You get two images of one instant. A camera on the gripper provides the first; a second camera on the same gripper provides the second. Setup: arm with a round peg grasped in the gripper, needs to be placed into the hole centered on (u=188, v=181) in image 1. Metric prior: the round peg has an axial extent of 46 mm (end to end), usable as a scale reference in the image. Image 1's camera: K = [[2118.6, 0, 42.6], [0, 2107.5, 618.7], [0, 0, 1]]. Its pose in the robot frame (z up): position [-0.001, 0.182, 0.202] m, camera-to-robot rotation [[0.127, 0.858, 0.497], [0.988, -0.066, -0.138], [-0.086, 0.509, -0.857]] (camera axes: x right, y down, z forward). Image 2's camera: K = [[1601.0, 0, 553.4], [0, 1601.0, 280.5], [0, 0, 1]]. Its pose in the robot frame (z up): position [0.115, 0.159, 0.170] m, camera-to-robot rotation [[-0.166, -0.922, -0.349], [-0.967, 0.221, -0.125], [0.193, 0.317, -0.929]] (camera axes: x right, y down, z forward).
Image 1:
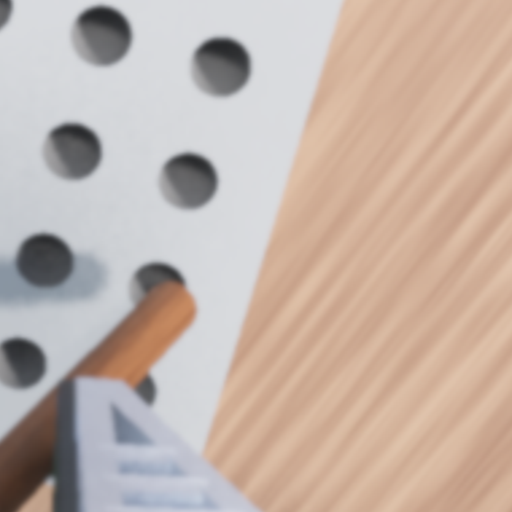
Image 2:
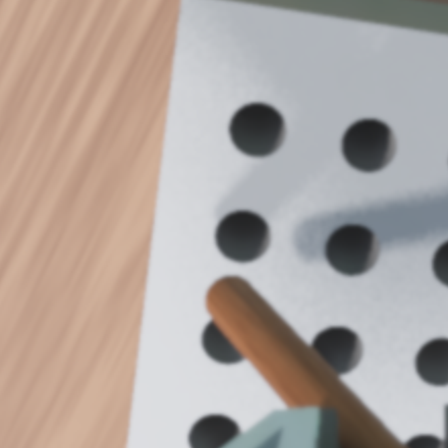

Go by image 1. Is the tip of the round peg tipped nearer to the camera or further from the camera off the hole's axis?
further
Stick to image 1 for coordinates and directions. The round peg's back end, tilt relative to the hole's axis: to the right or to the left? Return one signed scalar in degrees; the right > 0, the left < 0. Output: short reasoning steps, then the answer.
Tip at x=174, y=305
30 mm back along its center line: x=49, y=433
If it were straight, that would be at x=160, y=459
The difference has a component of 113.3 px to the left
At about 13.52 px/mm, that's 113.3 / 13.52 = 8.4 mm
Its back end leans asin(8.4 / 30) = 16° that way, so its tip points to the right
Final answer: -16
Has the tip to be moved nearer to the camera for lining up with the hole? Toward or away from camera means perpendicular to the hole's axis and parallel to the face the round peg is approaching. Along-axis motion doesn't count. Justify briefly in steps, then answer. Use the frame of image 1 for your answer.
Image 1: tip at x=174, y=305, hole at x=188, y=181
Image 2: tip at x=227, y=296, hole at x=228, y=339
Let g be the gap along the axis, d the offset away from image 1's camera, and s the offset to the right in image 1
s ≈ -0.3 mm
In image 1 it looks 10.5 mm out along the axis: 0.32 g + 0.95 d = 10.5
In image 2 it looks -3.8 mm out along the axis: 0.35 g - 0.94 d + 0.05 s = -3.8
Solving: g = 9.9 mm, d = 7.7 mm
Final answer: yes
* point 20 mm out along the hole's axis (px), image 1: x=181, y=264
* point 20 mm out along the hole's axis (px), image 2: x=229, y=421
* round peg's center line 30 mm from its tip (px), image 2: x=344, y=426
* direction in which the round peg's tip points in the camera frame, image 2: [-0.46, -0.31, 0.83]
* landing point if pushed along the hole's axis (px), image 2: x=227, y=263
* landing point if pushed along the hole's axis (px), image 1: x=177, y=264
